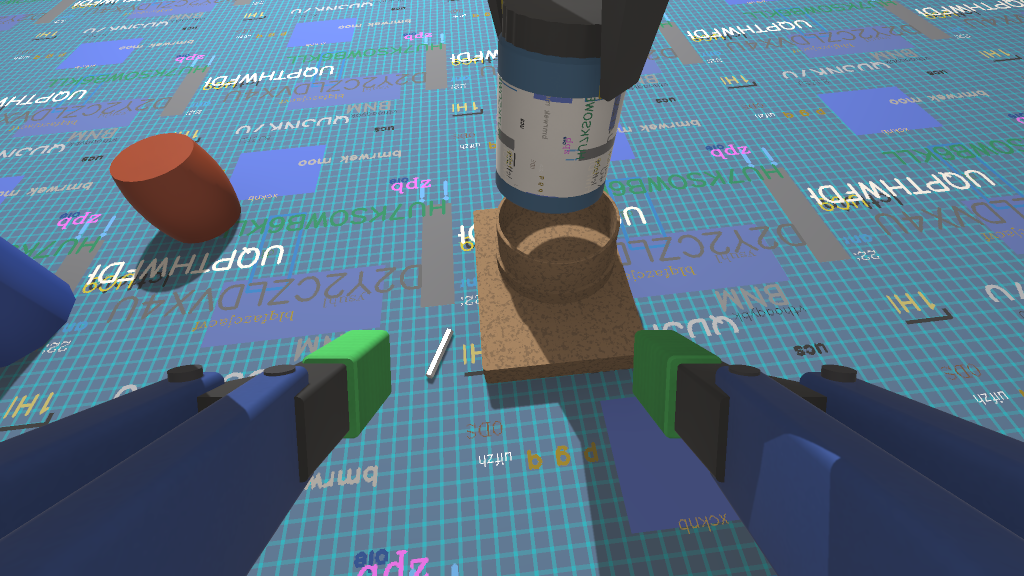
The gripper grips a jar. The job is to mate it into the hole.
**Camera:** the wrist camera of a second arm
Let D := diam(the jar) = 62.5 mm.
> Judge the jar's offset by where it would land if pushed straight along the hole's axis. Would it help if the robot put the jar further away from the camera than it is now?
No
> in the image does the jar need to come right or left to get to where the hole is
right
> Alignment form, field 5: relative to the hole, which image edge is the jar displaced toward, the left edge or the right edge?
Left edge
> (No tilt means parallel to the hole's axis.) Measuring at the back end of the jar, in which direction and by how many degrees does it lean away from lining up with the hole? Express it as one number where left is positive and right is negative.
-4°
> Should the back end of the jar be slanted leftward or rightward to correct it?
It should be slanted leftward.
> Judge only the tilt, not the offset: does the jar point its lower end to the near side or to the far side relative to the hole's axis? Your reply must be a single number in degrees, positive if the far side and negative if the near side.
-9
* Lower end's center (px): (549, 184)
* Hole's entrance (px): (557, 215)
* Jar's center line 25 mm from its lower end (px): (553, 143)
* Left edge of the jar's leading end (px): (499, 180)
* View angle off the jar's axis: 59°
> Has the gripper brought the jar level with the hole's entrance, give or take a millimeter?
No
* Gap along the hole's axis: 19 mm
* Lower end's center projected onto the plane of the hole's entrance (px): (548, 208)
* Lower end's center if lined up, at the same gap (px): (558, 191)
